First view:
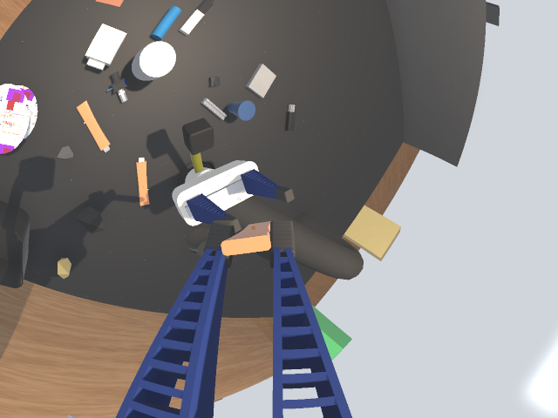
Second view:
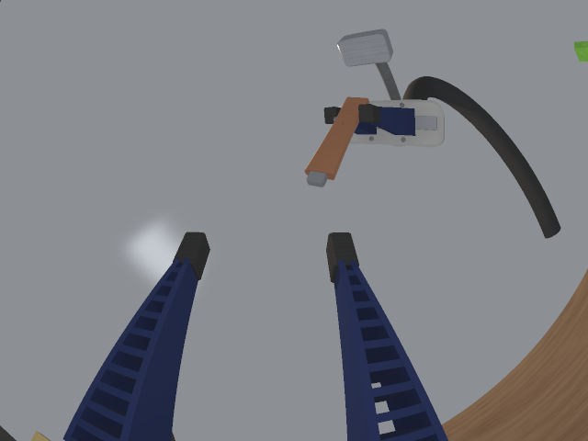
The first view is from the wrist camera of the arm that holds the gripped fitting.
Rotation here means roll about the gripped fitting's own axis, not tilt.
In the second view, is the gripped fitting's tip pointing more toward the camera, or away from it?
Toward
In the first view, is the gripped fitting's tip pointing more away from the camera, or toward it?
Away
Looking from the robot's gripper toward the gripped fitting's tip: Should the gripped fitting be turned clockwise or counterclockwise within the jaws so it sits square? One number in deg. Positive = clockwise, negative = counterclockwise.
+9
